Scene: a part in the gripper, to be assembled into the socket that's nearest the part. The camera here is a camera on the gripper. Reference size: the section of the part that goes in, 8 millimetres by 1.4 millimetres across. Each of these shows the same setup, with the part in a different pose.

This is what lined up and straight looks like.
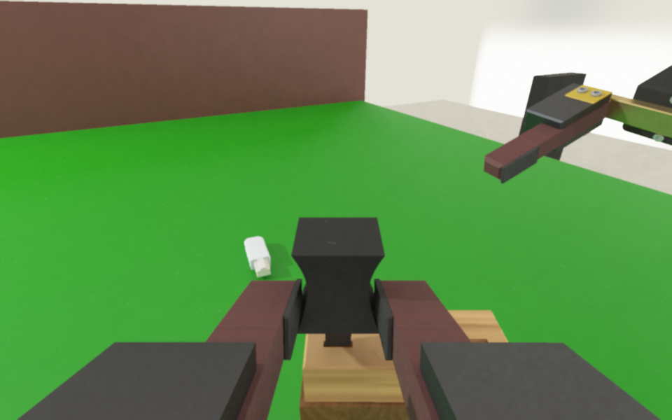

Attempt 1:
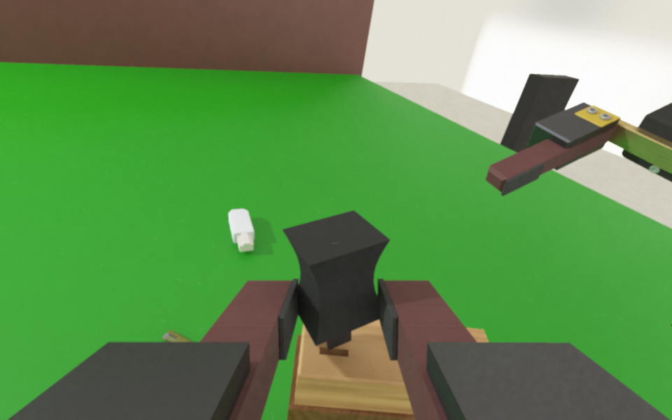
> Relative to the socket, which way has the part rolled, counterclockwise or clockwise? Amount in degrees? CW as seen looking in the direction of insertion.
Counterclockwise, 27 deg
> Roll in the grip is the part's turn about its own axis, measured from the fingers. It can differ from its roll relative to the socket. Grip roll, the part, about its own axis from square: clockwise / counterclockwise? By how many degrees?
Counterclockwise, 27 deg
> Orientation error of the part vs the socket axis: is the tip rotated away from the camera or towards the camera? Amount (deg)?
Towards, 3 deg
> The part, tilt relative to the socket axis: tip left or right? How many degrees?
Right, 11 deg

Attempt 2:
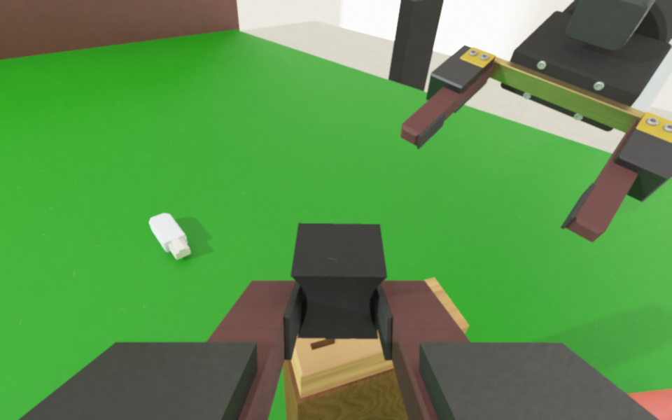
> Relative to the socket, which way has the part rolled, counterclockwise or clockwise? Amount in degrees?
Clockwise, 20 deg
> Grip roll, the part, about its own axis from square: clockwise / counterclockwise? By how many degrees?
0 deg
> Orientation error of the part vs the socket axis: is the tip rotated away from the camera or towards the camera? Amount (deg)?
0 deg
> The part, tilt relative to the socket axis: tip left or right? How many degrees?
Right, 3 deg
